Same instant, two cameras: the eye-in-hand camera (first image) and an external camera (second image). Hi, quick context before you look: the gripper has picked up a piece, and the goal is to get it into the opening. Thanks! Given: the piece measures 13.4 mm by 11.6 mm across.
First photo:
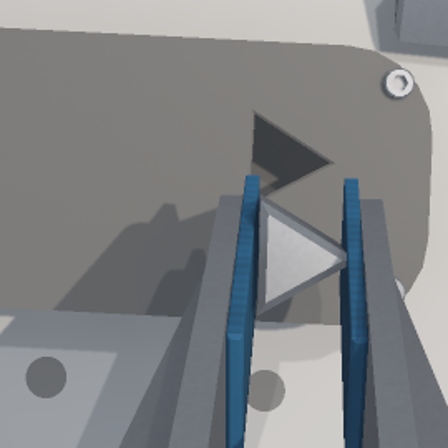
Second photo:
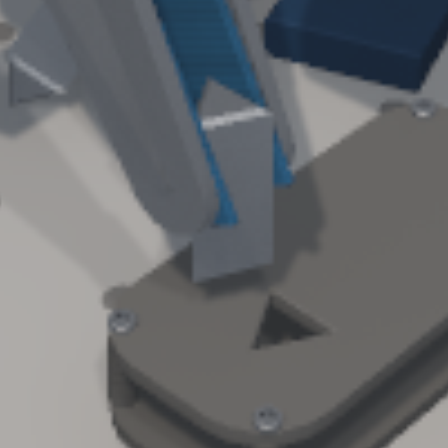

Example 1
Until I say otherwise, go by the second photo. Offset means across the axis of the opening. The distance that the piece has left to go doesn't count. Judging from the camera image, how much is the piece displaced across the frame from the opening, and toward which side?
9.9 mm toward the left
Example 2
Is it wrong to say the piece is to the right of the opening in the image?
Yes
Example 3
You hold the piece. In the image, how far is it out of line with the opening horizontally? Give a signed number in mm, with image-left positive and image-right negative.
+9.9 mm
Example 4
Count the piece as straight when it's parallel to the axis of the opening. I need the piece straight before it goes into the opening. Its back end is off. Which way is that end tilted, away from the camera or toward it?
Toward the camera.
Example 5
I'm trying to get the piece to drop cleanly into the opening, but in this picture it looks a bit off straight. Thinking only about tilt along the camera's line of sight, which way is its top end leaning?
Toward the camera
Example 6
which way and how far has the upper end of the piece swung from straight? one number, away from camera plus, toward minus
-2°
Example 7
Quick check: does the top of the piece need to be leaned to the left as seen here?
No.
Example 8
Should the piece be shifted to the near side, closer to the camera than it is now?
Yes
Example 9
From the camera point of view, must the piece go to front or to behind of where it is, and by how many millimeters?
To front, 6.4 mm
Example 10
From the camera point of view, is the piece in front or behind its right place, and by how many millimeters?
Behind, 6.4 mm
